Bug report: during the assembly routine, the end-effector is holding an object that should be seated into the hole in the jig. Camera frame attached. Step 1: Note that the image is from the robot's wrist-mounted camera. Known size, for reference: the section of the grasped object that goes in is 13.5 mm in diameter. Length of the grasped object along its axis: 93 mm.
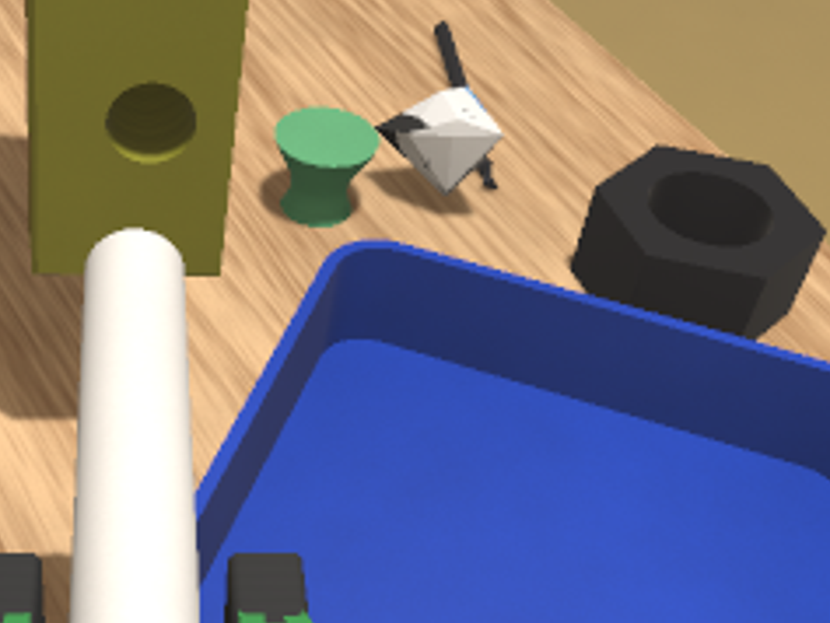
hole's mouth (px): [151, 123]
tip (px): [134, 273]
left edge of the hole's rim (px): [105, 127]
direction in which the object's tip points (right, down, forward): [0.00, -0.68, 0.74]
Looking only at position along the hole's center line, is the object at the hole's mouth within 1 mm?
no
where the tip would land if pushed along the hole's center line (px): [125, 126]
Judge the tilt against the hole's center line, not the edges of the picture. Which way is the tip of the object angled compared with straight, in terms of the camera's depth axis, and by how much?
Away from the camera, 7°
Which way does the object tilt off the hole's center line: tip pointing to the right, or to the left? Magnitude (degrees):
2 degrees right
